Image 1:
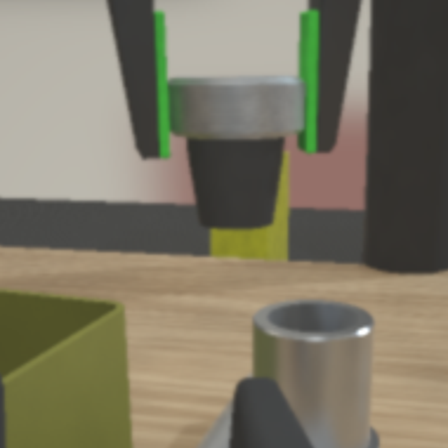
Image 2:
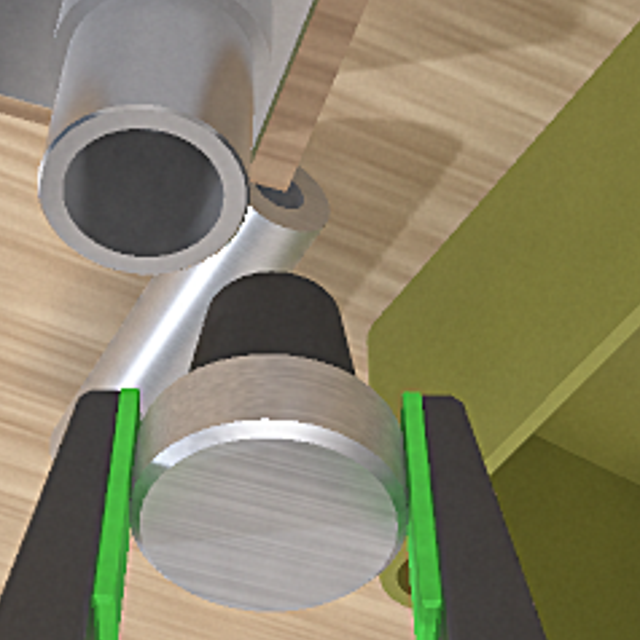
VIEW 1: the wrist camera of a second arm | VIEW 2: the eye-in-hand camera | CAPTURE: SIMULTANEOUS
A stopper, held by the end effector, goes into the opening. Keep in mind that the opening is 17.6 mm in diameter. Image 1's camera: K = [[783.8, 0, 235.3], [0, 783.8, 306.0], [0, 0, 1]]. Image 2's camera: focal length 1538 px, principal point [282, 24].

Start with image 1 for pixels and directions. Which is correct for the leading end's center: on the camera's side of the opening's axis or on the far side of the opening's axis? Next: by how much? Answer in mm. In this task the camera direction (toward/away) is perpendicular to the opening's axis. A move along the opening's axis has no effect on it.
camera's side, 2.2 mm
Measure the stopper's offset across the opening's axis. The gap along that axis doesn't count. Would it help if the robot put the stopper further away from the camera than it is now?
Yes
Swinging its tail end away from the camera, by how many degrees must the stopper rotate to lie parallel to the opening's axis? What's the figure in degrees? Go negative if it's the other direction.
-1
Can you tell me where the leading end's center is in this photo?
[236, 222]
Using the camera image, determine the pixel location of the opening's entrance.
[313, 317]
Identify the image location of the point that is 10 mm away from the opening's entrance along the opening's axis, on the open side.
[314, 266]
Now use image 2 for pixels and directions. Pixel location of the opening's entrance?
[143, 194]
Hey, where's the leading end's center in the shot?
[273, 322]
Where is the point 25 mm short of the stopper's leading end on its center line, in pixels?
[268, 525]
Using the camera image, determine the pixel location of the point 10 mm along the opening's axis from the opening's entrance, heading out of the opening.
[135, 253]
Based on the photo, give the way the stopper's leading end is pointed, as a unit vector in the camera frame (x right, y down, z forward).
[0.01, -0.53, 0.85]
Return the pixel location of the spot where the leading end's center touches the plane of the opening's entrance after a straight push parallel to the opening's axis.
[275, 206]
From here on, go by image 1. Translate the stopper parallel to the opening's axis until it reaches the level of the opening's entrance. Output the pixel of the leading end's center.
[237, 320]
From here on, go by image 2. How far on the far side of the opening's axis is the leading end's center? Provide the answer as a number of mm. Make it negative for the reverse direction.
0.4
